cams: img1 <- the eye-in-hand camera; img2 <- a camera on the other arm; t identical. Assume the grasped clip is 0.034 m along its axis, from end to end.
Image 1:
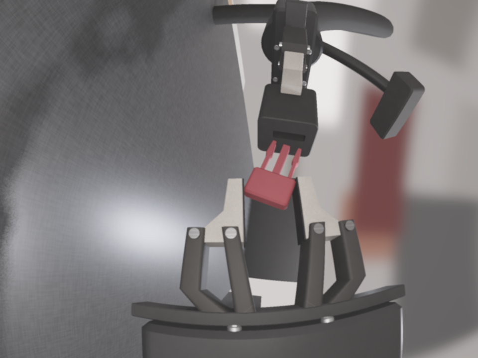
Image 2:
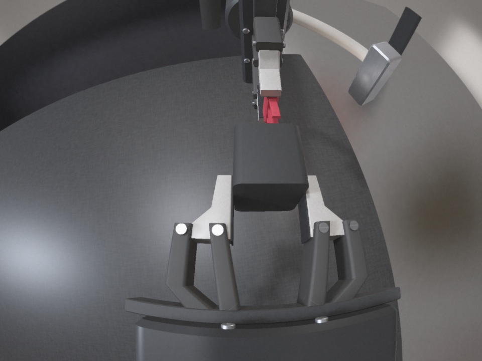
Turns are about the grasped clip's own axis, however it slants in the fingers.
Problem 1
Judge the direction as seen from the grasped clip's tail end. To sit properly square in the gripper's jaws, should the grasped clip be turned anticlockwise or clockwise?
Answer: clockwise
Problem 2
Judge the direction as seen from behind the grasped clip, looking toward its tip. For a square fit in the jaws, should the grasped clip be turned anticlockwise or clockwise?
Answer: clockwise
